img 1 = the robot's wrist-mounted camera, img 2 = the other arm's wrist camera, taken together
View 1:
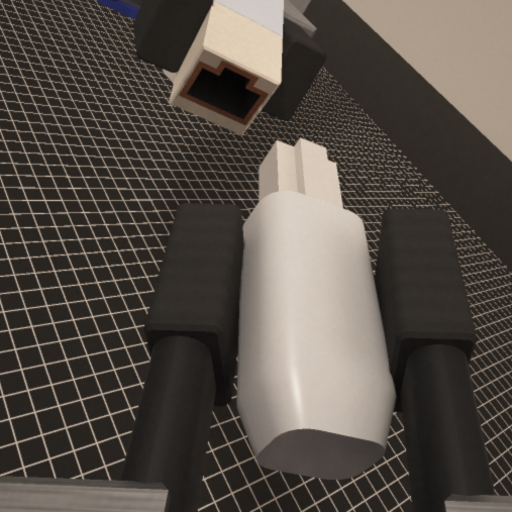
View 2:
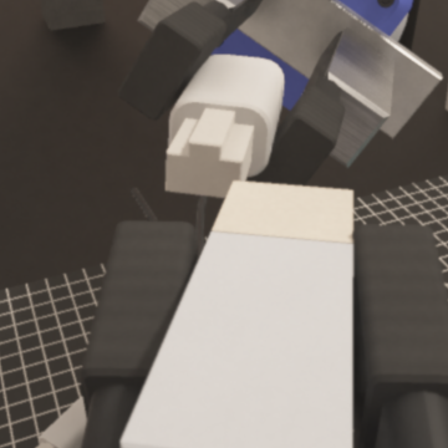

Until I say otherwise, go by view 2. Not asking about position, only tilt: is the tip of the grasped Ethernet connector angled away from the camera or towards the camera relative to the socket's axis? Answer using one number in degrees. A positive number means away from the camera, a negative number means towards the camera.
4

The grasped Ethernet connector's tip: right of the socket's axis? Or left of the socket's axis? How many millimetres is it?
14 mm left

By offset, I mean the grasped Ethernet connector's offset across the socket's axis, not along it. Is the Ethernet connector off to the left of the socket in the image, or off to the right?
It's off to the left.

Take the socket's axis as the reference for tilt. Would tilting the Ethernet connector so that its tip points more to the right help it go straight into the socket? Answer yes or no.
no

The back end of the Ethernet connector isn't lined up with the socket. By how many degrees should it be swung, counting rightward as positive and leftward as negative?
+2°

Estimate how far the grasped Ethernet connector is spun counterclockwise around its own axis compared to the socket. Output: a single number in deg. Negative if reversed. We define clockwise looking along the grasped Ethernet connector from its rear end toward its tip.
3

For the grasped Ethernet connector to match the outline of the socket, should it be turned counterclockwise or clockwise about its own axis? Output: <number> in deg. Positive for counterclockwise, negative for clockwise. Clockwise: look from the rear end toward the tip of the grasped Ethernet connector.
-3

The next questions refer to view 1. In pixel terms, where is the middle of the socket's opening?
[223, 94]

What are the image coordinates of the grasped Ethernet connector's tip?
[297, 164]

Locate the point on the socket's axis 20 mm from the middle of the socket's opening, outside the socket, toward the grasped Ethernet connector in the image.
[212, 171]

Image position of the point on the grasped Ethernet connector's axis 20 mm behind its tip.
[304, 253]

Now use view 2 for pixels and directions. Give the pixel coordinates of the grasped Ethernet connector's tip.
[203, 176]

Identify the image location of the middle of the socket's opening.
[289, 236]

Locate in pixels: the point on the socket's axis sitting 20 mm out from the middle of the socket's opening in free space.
[299, 183]

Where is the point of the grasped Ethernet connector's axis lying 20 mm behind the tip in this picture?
[223, 129]

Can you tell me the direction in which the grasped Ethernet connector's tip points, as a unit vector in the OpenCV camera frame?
[-0.12, 0.41, -0.90]

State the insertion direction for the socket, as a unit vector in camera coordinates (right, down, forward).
[-0.14, 0.34, -0.93]

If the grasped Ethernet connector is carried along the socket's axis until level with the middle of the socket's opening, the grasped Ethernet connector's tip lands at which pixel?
[184, 209]

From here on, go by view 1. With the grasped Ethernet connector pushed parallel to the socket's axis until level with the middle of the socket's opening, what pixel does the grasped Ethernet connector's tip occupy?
[297, 116]

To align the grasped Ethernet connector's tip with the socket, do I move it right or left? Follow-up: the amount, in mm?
14 mm left

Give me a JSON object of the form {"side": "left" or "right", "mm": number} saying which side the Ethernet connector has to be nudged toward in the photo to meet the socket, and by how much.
{"side": "left", "mm": 14}

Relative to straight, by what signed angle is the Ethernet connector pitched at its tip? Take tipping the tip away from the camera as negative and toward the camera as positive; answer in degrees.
-4°

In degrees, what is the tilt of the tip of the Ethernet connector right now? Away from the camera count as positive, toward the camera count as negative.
+4°

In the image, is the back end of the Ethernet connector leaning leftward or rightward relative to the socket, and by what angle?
Rightward, 3°

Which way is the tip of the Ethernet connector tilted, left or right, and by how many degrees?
Left, 3 degrees

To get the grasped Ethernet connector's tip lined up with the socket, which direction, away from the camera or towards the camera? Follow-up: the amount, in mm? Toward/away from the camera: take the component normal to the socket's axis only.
4 mm towards

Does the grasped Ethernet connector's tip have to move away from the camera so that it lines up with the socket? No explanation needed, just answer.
no
